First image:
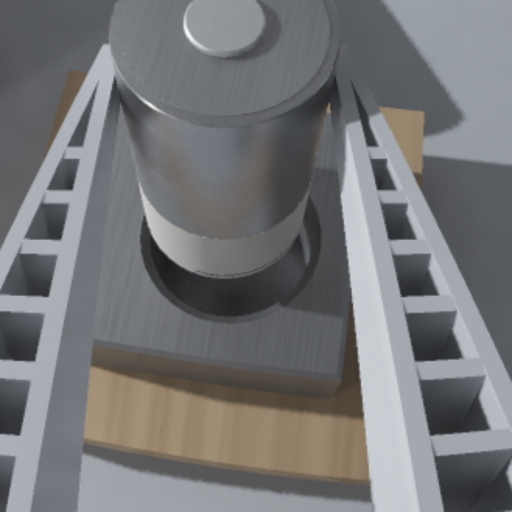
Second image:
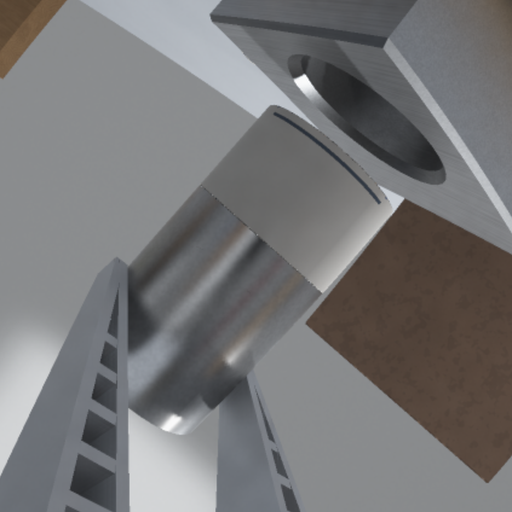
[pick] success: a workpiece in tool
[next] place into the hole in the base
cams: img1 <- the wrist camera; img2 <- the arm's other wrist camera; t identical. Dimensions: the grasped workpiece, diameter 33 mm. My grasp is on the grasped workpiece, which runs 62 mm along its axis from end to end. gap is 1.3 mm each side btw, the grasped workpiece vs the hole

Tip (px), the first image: (224, 204)
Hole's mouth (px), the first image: (230, 235)
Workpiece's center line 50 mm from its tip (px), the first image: (224, 68)
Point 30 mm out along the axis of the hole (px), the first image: (226, 178)
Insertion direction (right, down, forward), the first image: [0.03, 0.52, 0.85]
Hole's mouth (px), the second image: (365, 121)
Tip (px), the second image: (331, 158)
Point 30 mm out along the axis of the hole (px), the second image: (271, 238)
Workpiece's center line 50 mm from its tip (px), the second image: (168, 341)
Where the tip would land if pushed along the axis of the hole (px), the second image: (359, 122)
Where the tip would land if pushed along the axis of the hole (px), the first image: (226, 221)
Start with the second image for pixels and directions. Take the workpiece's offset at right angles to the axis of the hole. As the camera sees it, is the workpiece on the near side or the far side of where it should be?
the far side
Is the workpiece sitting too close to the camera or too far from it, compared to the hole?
Too far
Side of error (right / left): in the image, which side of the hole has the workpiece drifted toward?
Left
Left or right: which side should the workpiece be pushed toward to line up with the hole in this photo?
right
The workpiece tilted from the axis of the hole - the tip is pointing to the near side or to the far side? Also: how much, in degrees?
Near side, 1 deg
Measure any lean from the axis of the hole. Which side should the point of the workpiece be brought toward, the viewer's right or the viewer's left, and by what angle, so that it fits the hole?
The viewer's left, 2°
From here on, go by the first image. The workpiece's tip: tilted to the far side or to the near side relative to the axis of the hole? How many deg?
Near side, 2 deg
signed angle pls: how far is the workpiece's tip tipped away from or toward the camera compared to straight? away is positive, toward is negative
-2°
